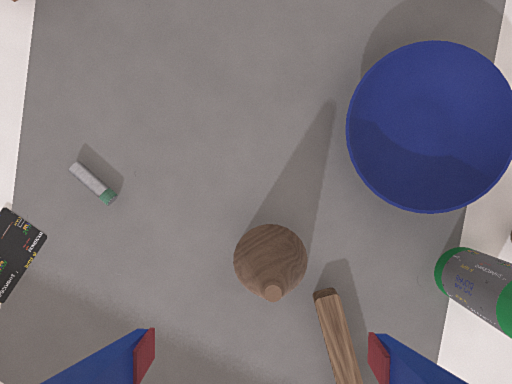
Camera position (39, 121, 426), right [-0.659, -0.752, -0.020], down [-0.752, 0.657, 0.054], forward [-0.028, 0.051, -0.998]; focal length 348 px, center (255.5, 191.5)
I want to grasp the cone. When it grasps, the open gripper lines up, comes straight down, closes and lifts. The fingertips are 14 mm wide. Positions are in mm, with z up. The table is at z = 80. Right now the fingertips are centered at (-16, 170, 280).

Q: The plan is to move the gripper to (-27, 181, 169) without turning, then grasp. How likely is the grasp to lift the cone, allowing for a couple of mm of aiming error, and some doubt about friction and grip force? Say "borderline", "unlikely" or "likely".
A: likely

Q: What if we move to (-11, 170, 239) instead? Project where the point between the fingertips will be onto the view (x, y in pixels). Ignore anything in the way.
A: (255, 300)

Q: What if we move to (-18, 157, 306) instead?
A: (292, 361)
